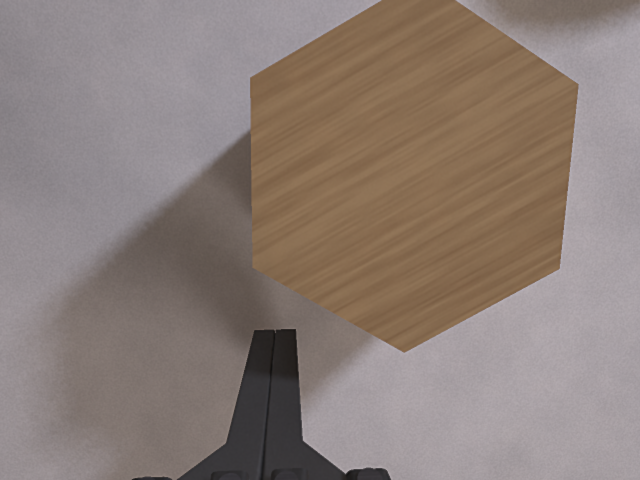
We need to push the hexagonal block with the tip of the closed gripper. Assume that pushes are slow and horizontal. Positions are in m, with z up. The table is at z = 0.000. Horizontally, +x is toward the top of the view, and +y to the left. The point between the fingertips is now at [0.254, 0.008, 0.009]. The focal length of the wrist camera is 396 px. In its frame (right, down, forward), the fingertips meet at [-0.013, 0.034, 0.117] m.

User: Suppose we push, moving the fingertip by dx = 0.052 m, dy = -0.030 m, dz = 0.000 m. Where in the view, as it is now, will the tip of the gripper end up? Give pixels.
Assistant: [383, 177]

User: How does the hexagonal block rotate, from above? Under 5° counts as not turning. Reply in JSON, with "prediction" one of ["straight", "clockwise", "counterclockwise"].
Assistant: {"prediction": "straight"}
